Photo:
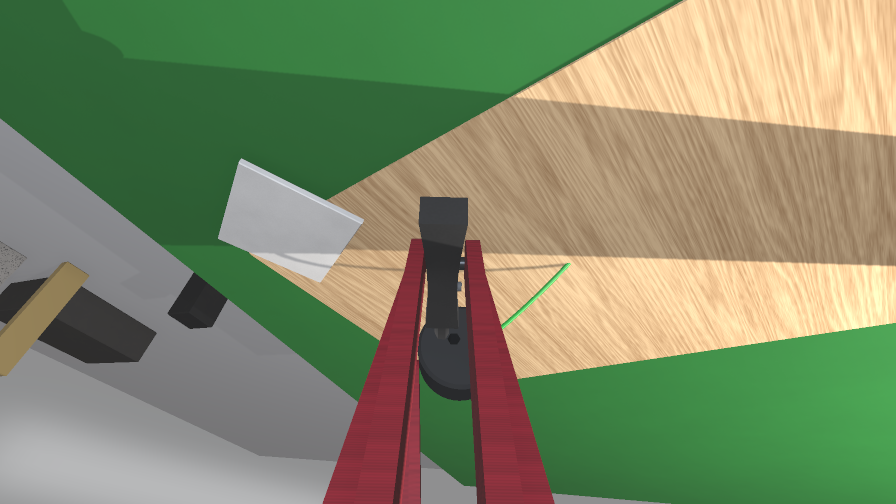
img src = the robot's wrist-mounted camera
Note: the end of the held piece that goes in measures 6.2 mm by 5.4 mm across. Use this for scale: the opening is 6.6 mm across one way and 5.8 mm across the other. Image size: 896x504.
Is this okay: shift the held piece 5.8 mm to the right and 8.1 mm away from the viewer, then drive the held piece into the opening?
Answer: Yes. It's already straight, so go ahead.
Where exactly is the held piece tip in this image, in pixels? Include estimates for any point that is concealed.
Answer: (441, 333)
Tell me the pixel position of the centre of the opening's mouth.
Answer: (453, 338)
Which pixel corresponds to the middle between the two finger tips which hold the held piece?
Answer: (445, 251)
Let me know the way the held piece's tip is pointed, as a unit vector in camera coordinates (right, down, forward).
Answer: [-0.02, 0.55, 0.83]
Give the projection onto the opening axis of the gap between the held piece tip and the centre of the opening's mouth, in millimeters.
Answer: 25.2 mm
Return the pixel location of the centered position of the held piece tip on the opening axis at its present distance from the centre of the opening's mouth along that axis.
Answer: (455, 317)
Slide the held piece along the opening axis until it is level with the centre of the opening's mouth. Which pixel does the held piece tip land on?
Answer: (441, 354)
